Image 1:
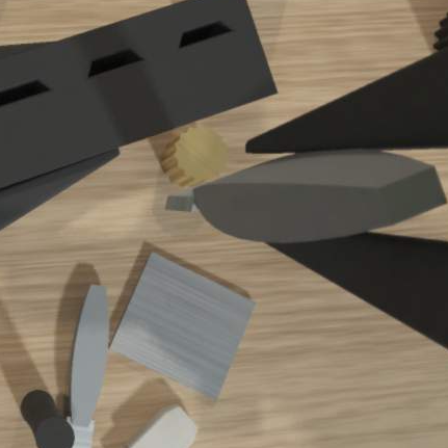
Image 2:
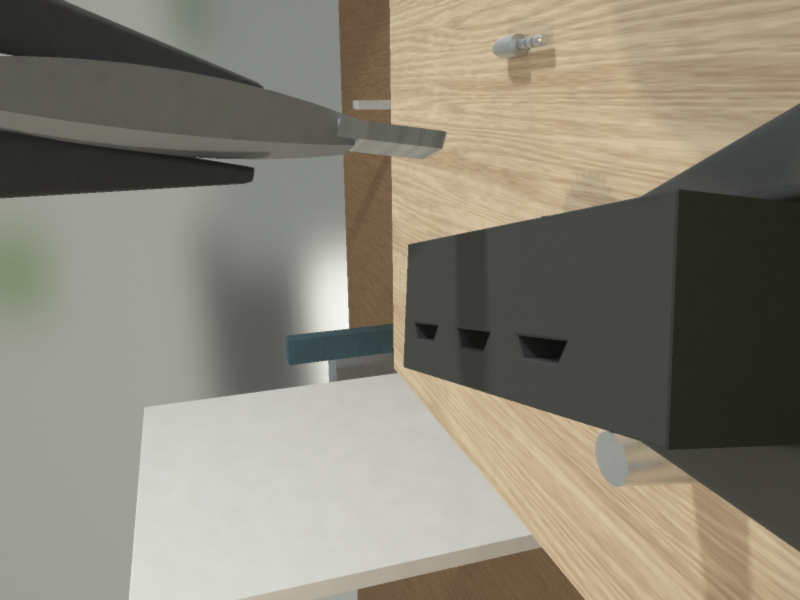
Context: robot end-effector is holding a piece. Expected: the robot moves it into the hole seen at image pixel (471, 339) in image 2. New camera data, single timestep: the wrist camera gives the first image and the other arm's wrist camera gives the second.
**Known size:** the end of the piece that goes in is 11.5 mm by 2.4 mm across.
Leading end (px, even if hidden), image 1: (187, 194)
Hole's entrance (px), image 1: (113, 61)
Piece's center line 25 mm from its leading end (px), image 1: (235, 194)
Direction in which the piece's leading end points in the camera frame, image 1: [-0.12, 0.04, 0.99]
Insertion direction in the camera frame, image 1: [-0.12, 0.04, 0.99]
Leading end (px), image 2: (433, 147)
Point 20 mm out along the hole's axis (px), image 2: (350, 336)
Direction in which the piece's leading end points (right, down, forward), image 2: [0.95, 0.04, 0.32]
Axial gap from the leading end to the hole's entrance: 6.2 mm
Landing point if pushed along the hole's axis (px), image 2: (468, 151)
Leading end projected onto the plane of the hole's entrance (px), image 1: (178, 194)
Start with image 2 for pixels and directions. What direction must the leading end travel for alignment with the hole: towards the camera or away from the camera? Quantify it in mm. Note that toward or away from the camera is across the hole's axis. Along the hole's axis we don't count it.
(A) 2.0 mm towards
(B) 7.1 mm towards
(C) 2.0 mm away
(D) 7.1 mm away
B
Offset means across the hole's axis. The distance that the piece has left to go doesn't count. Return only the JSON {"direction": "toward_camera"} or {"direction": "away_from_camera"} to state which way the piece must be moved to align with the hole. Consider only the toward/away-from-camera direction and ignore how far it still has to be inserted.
{"direction": "toward_camera"}
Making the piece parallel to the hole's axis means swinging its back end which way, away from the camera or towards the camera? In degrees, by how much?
0.0 deg
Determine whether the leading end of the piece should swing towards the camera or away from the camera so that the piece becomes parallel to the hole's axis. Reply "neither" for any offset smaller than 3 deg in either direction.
neither
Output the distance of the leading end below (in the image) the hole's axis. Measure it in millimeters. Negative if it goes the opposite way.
-30.3
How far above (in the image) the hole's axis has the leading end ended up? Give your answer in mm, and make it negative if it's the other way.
30.3
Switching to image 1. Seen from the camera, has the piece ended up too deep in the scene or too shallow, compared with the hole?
Too deep
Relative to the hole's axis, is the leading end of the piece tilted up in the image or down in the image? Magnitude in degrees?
0.0 deg
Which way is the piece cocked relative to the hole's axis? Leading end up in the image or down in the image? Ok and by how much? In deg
0.0 deg
